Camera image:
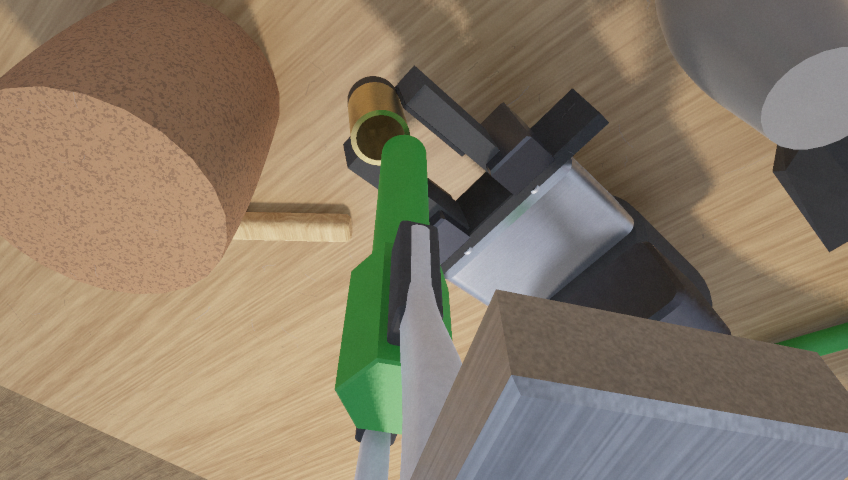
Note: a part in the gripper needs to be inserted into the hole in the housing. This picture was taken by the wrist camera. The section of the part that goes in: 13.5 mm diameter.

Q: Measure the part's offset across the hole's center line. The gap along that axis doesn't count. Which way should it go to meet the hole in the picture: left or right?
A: Left
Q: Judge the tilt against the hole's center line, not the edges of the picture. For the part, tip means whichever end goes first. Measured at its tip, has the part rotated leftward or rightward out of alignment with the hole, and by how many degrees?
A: Rightward, 7.9°
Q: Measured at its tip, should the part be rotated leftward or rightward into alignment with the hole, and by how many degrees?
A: Leftward, 7.9°
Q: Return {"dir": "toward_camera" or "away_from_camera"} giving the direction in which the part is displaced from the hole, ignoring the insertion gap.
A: {"dir": "away_from_camera"}
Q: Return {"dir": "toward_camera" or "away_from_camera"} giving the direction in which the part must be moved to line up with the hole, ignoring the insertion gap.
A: {"dir": "toward_camera"}
